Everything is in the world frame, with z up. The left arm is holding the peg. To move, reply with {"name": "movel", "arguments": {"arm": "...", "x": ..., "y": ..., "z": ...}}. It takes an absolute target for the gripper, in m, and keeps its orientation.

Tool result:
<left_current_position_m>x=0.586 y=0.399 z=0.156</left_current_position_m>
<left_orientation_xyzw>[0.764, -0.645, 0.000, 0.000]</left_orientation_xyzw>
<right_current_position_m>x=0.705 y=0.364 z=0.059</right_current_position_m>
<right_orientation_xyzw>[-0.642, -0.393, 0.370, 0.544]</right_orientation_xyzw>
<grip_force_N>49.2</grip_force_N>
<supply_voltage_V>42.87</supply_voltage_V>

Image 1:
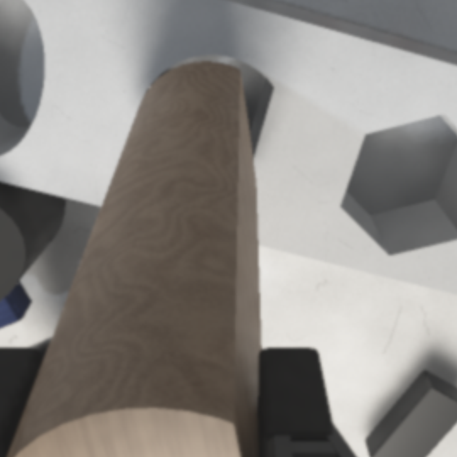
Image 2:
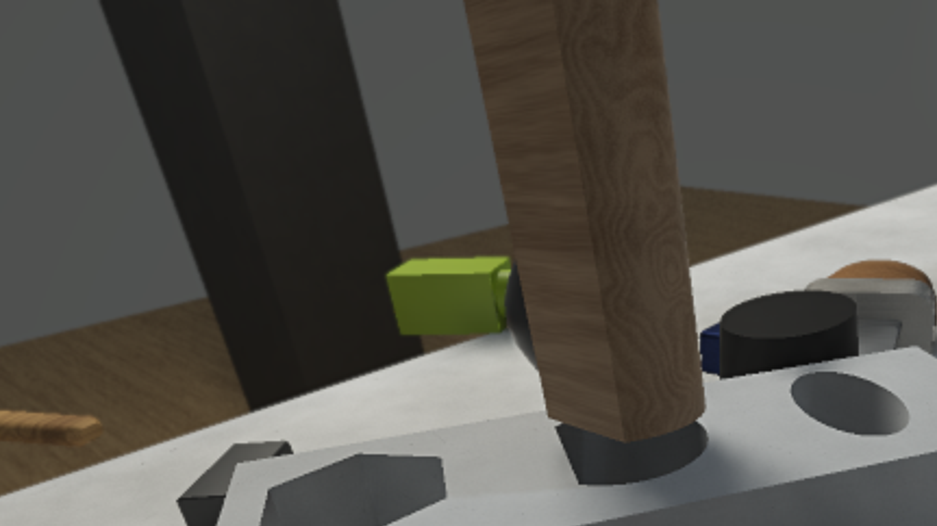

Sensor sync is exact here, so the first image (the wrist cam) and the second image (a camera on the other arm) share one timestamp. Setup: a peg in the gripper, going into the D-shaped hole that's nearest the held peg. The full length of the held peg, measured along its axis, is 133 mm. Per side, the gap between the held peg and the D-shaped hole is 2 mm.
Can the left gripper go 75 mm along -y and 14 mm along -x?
{"name": "movel", "arguments": {"arm": "left", "x": 0.572, "y": 0.324, "z": 0.156}}

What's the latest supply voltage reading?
42.87 V
